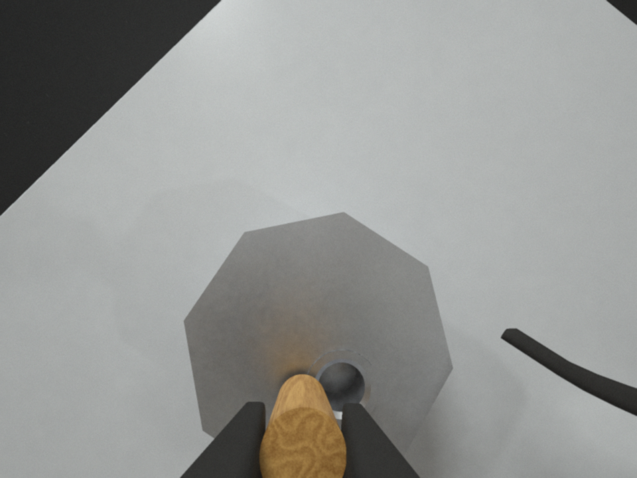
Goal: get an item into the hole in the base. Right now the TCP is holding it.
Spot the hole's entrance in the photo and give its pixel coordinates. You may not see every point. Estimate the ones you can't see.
(342, 388)
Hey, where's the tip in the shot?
(301, 400)
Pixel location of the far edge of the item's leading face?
(306, 426)
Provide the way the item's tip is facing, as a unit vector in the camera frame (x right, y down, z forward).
[-0.05, 0.28, 0.96]
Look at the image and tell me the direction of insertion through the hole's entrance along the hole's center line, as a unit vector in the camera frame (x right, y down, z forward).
[-0.06, 0.11, 0.99]
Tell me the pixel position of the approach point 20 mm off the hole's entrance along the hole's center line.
(352, 414)
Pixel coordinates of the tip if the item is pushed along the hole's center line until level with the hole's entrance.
(301, 396)
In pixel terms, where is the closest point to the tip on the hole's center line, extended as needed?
(343, 392)
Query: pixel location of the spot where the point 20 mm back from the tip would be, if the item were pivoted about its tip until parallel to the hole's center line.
(302, 429)
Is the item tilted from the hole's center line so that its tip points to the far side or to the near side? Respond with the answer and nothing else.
Far side
